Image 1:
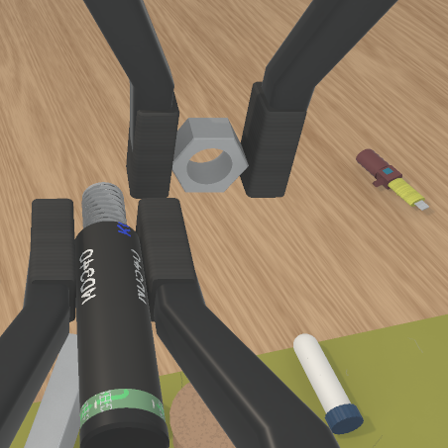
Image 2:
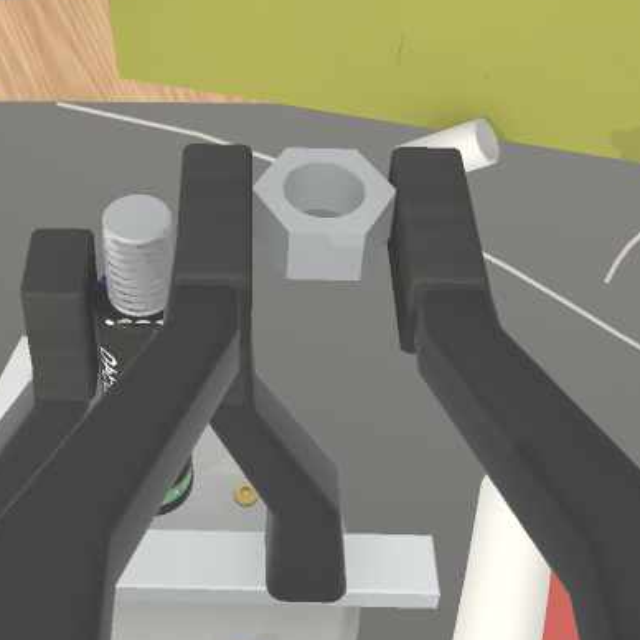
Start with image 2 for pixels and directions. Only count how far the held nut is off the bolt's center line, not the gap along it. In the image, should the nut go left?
Yes
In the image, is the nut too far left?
No
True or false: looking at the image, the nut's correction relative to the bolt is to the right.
False
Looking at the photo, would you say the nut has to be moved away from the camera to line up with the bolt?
Yes
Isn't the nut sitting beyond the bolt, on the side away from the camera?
No
